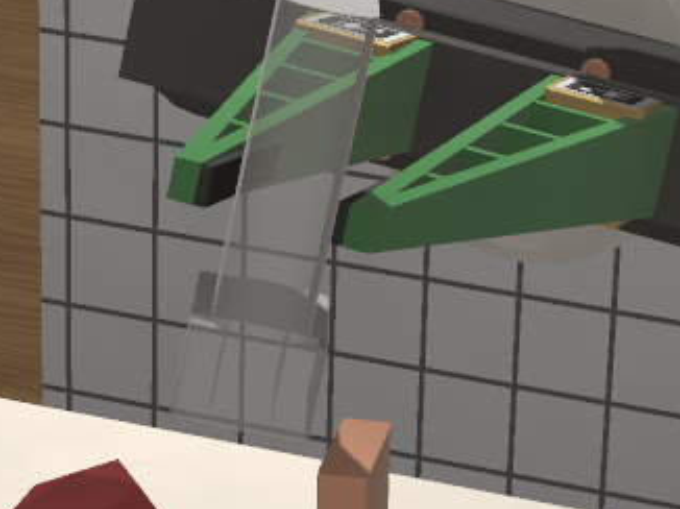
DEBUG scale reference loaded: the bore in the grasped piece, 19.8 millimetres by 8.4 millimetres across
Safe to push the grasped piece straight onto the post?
No. Swing the grasped piece's tail end 11° to the left and 8° nearer to the camera, pivoting on its bottom. Twist it 11° clockwise, as seen from its tail end. Move the grasped piece 15.6 mm to the right and 5.9 mm nearer to the camera. Then push it straight on.
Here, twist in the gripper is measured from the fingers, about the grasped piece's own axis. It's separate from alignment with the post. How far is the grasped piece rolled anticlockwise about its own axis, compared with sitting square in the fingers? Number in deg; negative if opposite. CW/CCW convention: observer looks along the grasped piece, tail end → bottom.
18
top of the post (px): (355, 447)
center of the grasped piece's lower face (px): (241, 401)
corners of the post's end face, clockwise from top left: (343, 417), (392, 422), (367, 478), (316, 473)
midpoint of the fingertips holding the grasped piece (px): (271, 204)
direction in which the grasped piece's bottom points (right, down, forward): [-0.23, 0.96, 0.18]
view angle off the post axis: 65°
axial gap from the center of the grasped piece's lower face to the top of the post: 3.9 mm
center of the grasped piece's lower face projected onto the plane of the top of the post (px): (241, 427)
